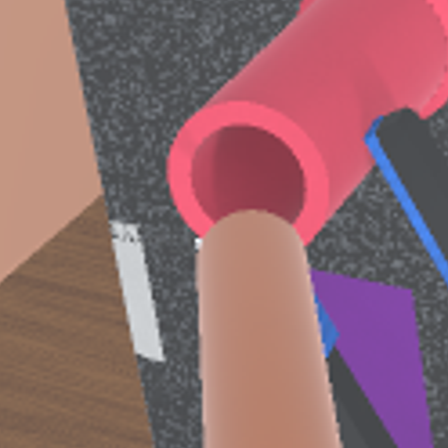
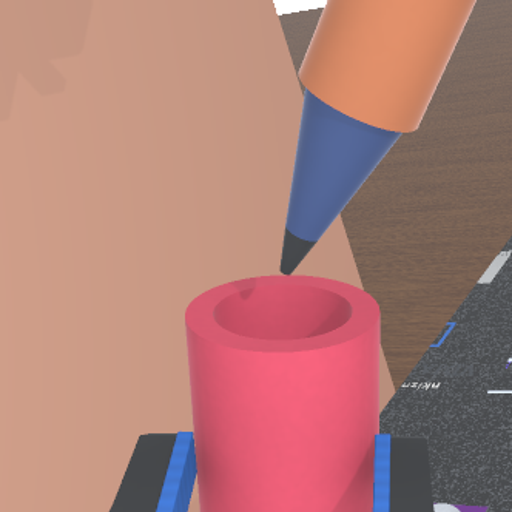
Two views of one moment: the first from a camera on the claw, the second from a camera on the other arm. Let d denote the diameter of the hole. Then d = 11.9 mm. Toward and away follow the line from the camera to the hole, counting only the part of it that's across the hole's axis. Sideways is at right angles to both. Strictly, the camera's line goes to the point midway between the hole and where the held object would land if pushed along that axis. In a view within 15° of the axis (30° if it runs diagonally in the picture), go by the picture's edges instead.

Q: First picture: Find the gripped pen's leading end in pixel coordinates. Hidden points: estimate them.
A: [246, 216]
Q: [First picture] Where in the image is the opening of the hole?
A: [247, 182]
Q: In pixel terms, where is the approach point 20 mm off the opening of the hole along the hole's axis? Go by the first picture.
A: [171, 263]
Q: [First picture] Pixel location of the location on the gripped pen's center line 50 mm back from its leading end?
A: [265, 390]
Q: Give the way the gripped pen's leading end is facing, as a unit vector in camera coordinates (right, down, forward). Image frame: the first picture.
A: [-0.07, -0.28, 0.96]
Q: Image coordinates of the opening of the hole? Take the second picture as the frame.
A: [283, 310]
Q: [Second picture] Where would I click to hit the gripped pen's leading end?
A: [285, 271]
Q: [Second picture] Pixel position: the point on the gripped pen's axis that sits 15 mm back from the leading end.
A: [355, 106]
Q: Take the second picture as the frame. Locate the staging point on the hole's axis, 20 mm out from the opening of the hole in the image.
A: [274, 72]
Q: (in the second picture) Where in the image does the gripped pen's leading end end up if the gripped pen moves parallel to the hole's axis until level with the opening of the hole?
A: [286, 320]
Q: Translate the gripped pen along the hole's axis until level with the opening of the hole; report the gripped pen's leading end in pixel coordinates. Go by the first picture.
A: [262, 199]
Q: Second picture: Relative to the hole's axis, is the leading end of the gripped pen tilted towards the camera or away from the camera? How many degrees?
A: Away, 6°
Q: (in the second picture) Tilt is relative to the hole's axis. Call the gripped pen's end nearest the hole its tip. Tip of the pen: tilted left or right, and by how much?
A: Left by 22°
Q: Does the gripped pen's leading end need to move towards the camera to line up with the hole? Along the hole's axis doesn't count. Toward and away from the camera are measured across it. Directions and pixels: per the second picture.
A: No
